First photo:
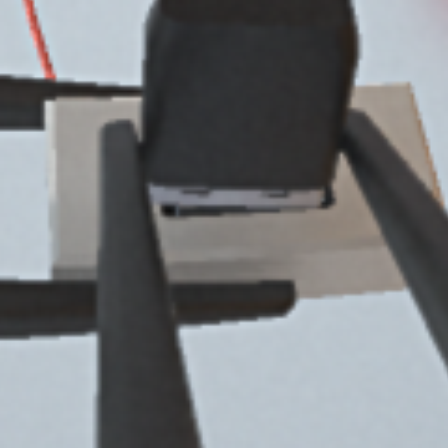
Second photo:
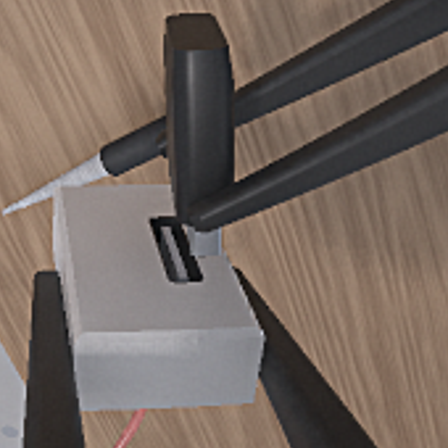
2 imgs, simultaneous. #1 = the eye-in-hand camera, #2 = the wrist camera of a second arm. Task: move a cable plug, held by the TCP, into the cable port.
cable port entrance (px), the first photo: (247,196)
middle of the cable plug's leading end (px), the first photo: (233,192)
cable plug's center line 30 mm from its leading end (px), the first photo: (251,49)
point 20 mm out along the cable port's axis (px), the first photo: (260,119)
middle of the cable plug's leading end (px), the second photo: (200,223)
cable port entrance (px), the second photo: (174,247)
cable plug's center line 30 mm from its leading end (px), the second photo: (196,76)
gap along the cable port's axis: 7.1 mm
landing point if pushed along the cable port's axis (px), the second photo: (197,255)
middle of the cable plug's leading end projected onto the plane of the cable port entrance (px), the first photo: (228,218)

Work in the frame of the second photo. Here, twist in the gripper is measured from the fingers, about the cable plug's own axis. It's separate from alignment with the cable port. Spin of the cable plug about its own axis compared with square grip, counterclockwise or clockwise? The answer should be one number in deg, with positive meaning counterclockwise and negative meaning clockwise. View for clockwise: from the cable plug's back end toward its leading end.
-6

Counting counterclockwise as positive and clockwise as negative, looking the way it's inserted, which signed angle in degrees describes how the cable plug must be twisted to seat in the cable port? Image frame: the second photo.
6°

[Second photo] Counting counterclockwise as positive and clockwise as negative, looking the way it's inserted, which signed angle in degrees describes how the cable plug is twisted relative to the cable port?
-6°

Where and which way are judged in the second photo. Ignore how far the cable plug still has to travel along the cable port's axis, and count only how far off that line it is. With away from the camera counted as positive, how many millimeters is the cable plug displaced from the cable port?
-2.4 mm

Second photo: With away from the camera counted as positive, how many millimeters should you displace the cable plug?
2.4 mm

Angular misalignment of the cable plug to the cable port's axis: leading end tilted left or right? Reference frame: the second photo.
right

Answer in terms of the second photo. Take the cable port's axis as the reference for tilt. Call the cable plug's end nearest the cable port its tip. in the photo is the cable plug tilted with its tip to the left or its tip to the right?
right

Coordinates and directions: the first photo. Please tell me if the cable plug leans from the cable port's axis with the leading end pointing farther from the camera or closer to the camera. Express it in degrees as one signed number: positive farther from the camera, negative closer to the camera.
-6

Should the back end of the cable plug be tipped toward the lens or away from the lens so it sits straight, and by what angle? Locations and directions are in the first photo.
Toward the lens, 6°

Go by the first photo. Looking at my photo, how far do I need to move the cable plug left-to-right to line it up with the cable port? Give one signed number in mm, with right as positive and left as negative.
+2.2 mm

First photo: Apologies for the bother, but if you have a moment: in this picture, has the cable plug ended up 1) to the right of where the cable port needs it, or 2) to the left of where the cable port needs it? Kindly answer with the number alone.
2
